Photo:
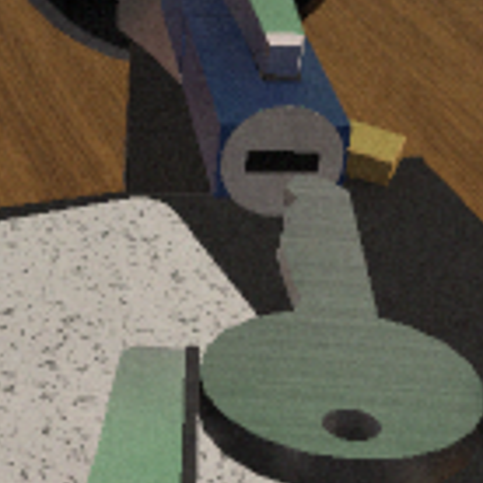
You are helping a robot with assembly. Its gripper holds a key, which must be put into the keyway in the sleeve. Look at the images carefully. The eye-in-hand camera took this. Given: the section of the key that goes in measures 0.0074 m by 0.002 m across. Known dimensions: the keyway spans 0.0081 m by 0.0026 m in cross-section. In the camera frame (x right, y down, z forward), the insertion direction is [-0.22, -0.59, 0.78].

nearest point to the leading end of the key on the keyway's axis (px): (303, 216)
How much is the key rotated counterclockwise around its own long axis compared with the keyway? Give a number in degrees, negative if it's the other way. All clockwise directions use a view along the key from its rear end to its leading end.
-1
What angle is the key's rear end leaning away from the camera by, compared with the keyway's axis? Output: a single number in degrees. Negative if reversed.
-10
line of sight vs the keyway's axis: 30°
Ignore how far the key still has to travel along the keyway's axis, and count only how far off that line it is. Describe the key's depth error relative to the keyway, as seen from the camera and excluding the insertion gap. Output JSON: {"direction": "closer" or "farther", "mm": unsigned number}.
{"direction": "closer", "mm": 3}
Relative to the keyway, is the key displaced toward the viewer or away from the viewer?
Toward the viewer
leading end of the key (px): (307, 185)
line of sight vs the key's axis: 22°
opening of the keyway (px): (282, 161)
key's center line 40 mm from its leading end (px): (341, 398)
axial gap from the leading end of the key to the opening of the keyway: 11 mm
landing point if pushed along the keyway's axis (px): (285, 132)
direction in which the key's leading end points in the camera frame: [-0.09, -0.49, 0.87]
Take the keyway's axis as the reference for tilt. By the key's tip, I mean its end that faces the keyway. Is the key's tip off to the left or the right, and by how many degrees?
The right, 5°
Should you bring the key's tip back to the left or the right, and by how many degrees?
The left, 5°
